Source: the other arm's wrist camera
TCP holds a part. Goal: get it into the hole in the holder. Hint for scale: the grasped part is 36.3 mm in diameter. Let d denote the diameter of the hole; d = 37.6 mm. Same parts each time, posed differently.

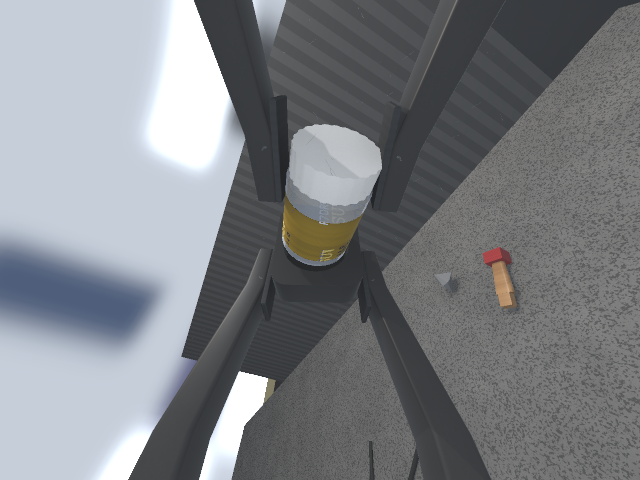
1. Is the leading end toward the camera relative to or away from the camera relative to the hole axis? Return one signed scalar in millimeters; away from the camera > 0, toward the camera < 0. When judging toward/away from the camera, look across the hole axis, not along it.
-0.1

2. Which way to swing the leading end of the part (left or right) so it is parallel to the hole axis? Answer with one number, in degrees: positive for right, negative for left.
8.9

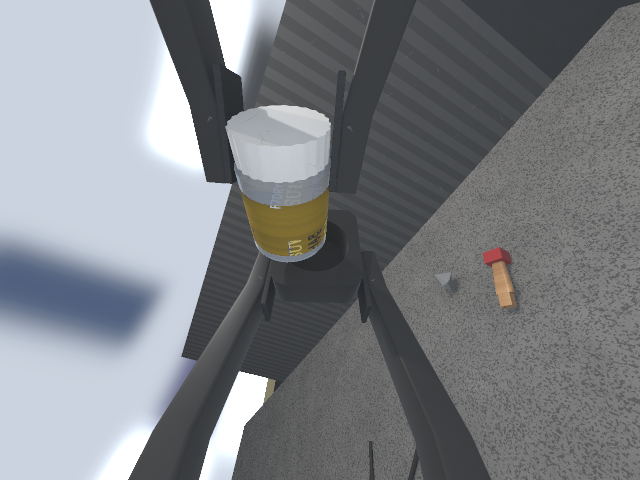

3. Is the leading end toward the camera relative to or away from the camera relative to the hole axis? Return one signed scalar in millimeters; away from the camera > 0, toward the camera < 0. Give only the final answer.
-3.3

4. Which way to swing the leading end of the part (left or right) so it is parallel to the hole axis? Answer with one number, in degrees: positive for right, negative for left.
0.7

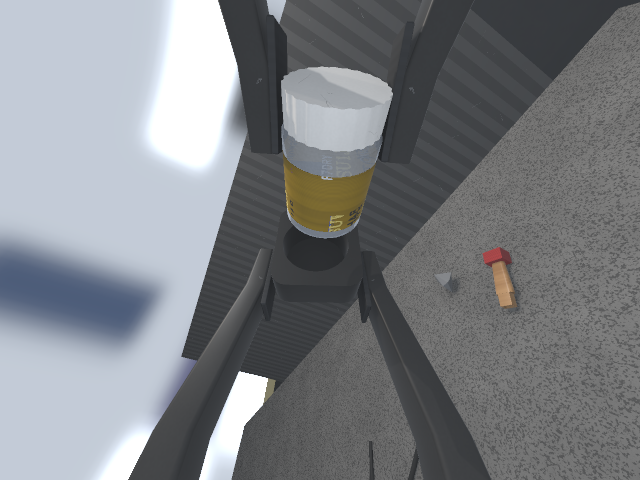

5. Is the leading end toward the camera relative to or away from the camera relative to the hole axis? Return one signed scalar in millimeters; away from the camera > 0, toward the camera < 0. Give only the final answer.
3.2

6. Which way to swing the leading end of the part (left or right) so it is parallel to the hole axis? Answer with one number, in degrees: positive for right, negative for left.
2.4

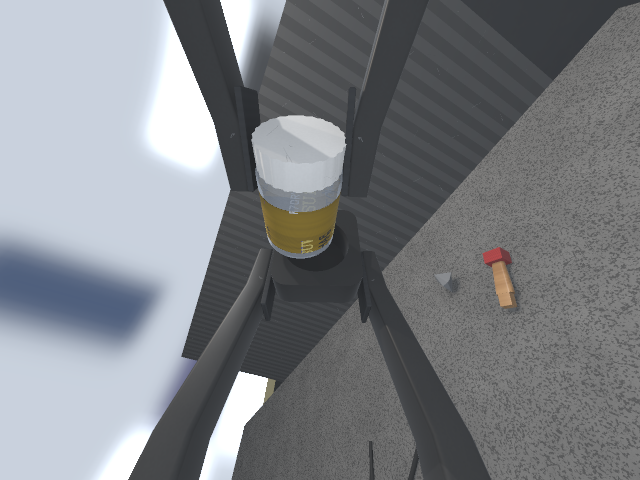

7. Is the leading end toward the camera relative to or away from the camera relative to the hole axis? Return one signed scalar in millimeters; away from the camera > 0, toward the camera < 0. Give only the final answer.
3.3

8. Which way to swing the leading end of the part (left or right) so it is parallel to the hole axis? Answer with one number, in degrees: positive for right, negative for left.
2.4

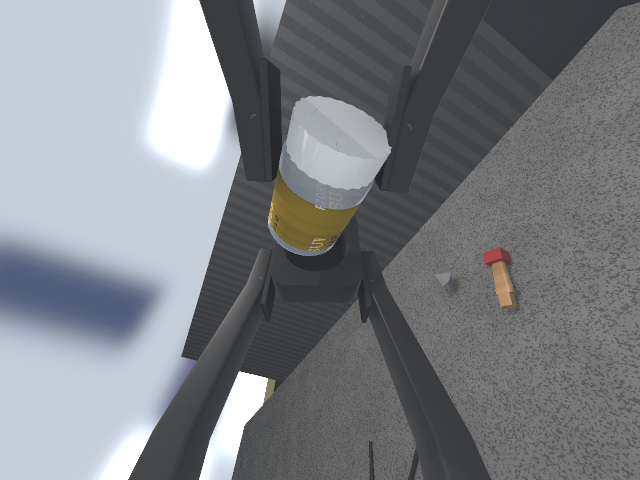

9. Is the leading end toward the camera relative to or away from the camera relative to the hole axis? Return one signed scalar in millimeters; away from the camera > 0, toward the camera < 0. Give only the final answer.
-0.8

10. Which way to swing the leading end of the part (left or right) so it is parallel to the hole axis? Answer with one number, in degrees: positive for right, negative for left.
16.3

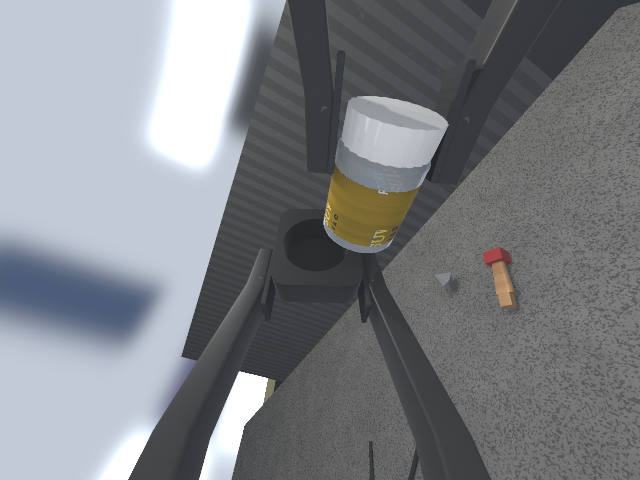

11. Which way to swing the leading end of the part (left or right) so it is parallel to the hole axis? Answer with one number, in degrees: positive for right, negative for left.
5.2

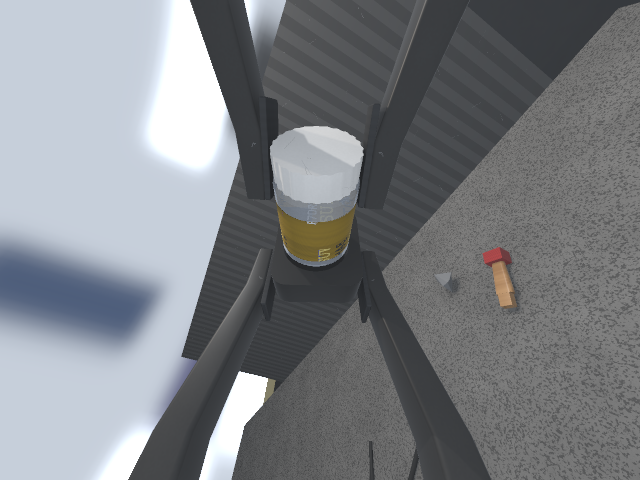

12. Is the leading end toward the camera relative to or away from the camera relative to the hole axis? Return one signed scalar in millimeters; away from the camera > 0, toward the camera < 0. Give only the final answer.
0.0

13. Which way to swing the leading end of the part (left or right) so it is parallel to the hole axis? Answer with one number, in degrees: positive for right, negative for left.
0.0

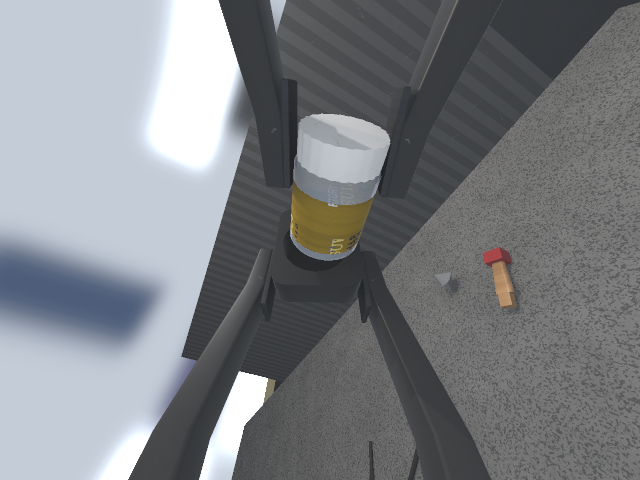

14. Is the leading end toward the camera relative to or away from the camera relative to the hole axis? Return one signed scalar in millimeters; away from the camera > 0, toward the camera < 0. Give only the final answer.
-1.2

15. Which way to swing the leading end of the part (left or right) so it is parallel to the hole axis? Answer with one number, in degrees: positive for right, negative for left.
6.2
